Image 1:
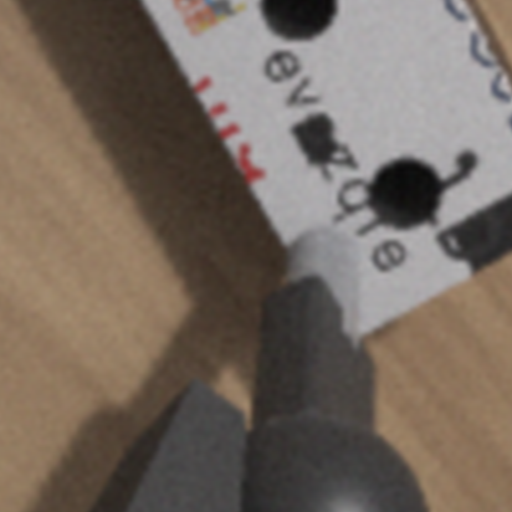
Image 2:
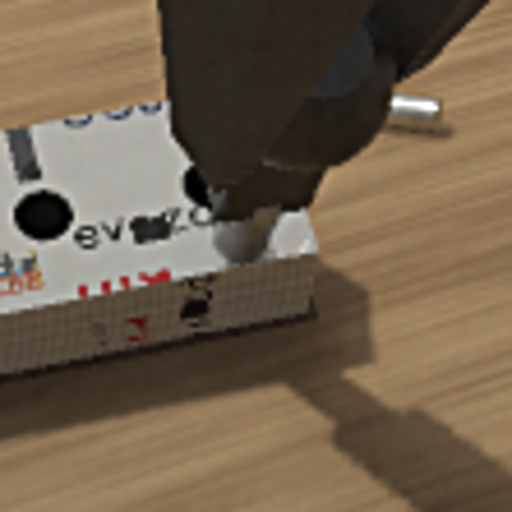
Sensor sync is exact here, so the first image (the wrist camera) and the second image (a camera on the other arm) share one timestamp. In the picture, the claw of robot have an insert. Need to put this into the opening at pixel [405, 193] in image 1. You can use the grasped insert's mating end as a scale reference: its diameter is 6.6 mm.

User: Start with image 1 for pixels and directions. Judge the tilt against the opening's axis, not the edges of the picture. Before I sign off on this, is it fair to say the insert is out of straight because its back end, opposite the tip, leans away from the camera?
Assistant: Yes

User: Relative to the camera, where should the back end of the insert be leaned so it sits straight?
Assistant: Toward the camera

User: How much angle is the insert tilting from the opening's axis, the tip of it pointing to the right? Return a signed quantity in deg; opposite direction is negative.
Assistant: +7.0

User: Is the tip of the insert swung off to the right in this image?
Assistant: Yes.

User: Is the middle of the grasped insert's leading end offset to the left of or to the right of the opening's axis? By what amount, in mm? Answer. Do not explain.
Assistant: left, 8.4 mm

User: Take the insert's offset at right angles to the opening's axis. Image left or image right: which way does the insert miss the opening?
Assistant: Image left

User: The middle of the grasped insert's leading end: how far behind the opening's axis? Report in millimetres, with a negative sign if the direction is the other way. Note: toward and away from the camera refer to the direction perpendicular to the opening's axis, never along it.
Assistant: +3.4
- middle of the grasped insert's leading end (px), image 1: (324, 257)
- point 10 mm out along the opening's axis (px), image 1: (417, 235)
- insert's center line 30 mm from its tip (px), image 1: (313, 452)
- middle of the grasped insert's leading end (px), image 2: (239, 238)
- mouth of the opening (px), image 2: (211, 183)
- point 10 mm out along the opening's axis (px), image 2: (216, 138)
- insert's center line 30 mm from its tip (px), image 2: (285, 129)
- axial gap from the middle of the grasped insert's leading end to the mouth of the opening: 1.7 mm
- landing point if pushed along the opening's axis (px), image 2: (238, 246)
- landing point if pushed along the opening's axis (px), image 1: (323, 250)

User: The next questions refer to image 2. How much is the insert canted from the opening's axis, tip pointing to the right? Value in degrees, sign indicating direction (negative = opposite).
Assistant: -6.1

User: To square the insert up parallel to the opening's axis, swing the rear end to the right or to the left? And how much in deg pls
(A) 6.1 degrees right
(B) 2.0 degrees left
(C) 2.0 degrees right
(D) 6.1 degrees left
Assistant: D
